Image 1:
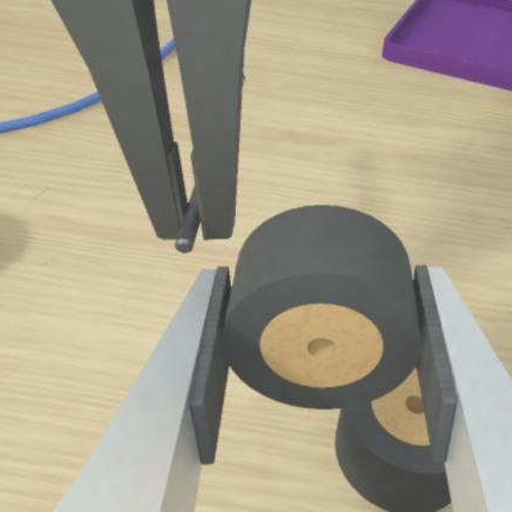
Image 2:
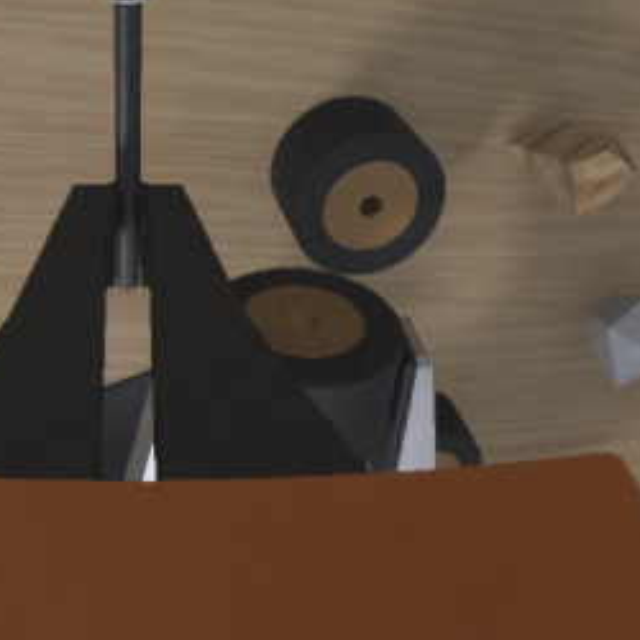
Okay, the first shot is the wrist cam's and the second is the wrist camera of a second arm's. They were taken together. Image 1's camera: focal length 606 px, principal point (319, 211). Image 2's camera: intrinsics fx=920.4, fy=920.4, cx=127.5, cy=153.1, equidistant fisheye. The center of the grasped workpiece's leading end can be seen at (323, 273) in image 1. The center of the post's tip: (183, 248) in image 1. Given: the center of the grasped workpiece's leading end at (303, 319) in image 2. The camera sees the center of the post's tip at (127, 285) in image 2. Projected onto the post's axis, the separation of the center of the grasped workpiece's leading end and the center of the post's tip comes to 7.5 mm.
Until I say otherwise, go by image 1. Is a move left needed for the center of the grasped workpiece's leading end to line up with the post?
yes

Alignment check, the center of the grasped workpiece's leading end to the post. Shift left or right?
left

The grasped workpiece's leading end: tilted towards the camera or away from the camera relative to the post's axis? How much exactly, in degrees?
1° towards
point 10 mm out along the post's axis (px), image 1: (173, 279)
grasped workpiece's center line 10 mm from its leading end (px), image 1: (322, 308)
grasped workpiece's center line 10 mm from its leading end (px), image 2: (296, 366)
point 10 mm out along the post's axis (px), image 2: (127, 336)
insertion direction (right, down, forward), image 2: [0.00, -0.91, -0.41]
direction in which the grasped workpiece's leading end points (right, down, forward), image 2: [0.02, -0.91, -0.42]
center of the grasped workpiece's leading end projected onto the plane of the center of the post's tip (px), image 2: (307, 281)
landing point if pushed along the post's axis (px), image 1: (323, 249)
